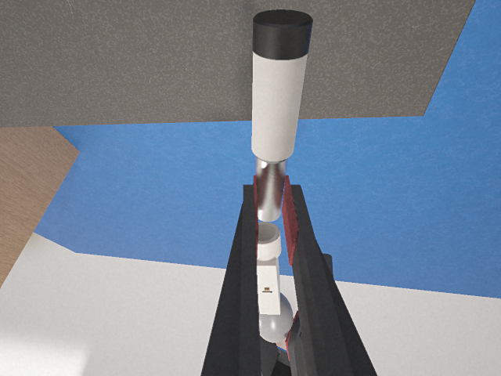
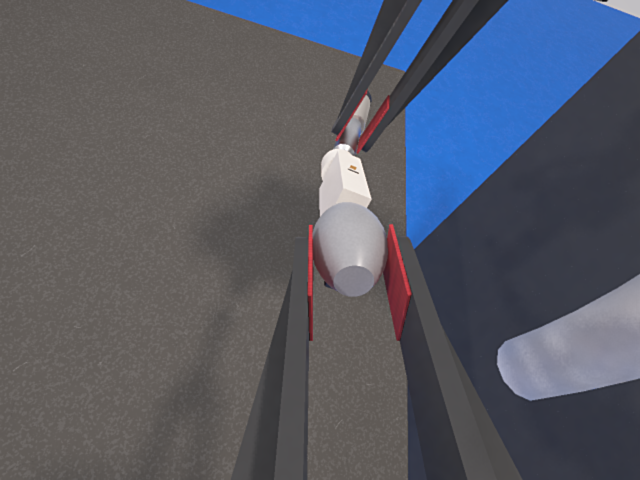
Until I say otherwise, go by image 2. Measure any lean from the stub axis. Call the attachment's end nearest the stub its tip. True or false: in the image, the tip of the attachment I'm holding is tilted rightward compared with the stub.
False
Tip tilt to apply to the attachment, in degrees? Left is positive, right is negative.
-9.6°
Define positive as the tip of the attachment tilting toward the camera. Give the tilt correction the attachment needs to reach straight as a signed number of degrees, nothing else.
10.5
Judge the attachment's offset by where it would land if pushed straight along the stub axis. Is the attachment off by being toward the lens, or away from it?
Toward the lens, 2.0 mm.
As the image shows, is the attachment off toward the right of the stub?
No
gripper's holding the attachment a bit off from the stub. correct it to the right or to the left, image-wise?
to the right
